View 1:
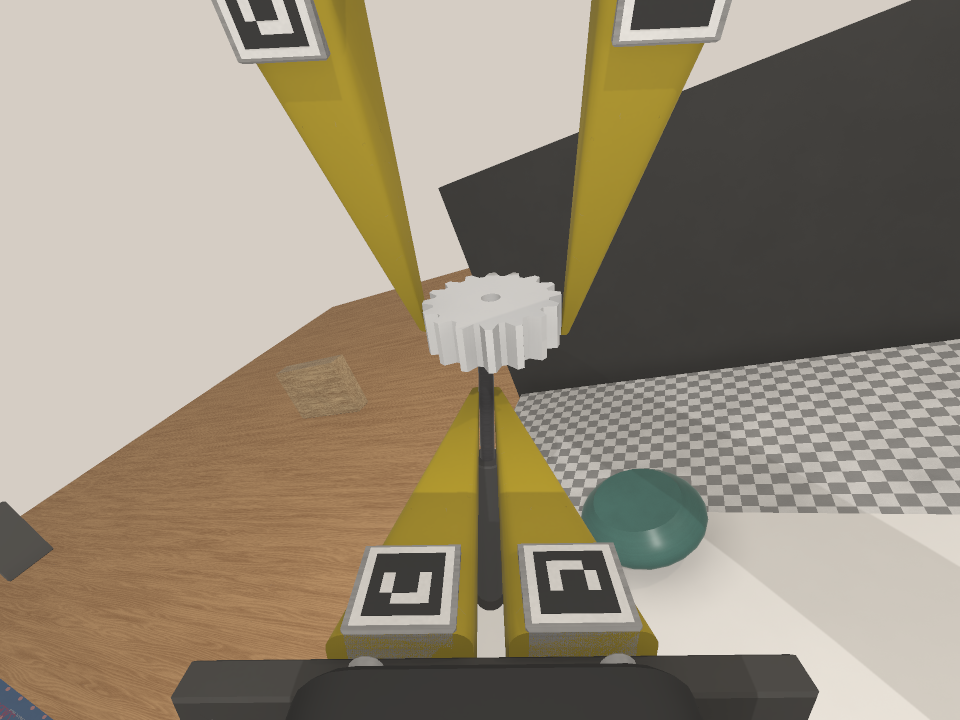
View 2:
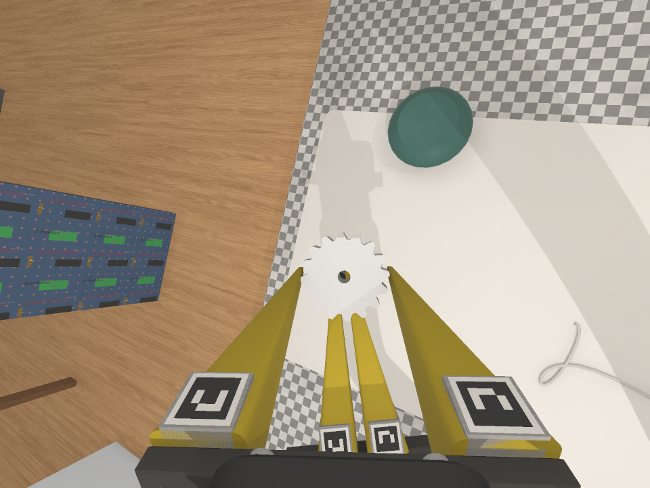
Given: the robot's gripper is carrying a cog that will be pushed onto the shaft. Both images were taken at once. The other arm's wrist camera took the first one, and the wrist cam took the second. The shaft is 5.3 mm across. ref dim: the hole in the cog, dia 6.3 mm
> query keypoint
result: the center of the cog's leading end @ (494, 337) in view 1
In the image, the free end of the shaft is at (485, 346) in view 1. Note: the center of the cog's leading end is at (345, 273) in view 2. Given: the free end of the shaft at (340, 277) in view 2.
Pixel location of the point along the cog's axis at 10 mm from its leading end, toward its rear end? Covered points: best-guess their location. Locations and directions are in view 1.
(491, 309)

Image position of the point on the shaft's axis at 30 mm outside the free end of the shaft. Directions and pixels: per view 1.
(483, 256)

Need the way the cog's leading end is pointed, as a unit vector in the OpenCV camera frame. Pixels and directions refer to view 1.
[0.09, 0.85, 0.52]

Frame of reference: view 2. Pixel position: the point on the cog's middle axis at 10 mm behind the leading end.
(344, 275)

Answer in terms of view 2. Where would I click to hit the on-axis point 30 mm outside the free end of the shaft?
(339, 279)

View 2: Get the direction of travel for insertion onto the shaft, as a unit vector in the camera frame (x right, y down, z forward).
[0.06, 0.07, 1.00]

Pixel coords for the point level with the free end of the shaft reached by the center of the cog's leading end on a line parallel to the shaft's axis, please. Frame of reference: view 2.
(345, 273)

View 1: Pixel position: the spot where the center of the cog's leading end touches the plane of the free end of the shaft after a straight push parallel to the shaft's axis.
(494, 344)

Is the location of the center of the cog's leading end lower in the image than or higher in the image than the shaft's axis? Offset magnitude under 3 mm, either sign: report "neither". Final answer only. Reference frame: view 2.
neither

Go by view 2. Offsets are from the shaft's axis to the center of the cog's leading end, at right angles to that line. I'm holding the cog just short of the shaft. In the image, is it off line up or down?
up

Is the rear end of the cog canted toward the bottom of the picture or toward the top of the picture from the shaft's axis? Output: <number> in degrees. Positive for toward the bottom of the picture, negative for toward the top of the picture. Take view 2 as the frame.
5

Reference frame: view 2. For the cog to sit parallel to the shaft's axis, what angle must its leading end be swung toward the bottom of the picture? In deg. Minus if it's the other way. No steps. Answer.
5

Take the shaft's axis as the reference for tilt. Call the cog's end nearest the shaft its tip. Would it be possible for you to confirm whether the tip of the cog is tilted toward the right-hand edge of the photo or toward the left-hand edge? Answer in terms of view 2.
It is tilted toward the right-hand edge.

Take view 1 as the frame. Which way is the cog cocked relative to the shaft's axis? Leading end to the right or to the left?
Right

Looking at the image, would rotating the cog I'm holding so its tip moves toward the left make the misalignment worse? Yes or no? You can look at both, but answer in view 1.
No
